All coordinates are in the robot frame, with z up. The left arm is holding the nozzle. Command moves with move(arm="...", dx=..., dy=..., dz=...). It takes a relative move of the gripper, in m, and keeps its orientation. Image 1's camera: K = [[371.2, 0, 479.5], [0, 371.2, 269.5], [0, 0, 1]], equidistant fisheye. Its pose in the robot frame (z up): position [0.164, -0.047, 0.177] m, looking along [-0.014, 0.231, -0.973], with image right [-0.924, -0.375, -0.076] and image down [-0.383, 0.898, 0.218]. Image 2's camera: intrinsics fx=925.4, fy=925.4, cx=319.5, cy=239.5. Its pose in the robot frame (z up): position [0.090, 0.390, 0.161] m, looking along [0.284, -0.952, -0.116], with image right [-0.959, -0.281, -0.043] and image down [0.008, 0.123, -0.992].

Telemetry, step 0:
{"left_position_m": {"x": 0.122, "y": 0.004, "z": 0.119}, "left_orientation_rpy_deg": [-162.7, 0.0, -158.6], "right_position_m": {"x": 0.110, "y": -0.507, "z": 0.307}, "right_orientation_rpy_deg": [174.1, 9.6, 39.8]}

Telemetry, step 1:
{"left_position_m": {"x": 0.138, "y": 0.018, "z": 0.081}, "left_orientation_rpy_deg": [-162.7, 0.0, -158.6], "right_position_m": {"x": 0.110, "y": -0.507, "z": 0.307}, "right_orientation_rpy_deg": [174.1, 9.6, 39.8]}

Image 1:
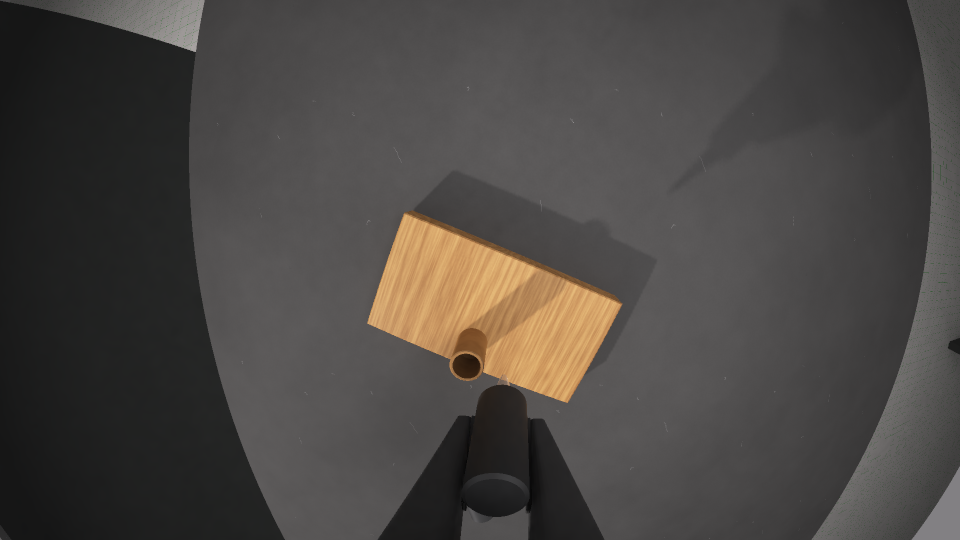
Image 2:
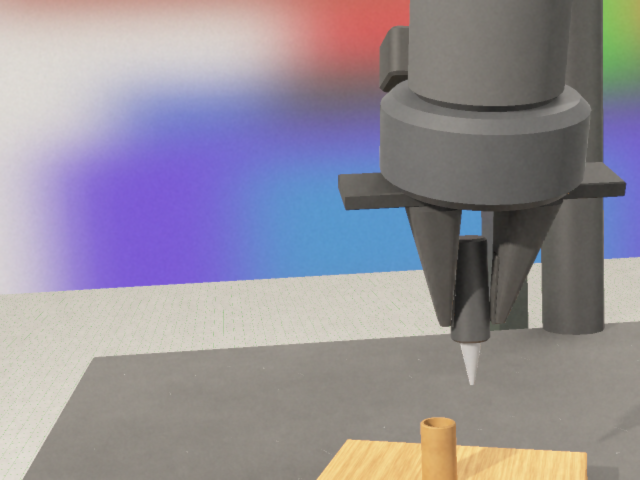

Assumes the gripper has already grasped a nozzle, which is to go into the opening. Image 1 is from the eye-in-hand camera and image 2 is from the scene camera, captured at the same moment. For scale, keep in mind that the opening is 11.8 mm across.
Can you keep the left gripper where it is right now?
move(arm="left", dx=0.000, dy=0.000, dz=0.000)
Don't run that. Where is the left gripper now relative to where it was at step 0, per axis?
{"x": 0.016, "y": 0.014, "z": -0.038}
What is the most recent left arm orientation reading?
[-162.7, 0.0, -158.6]
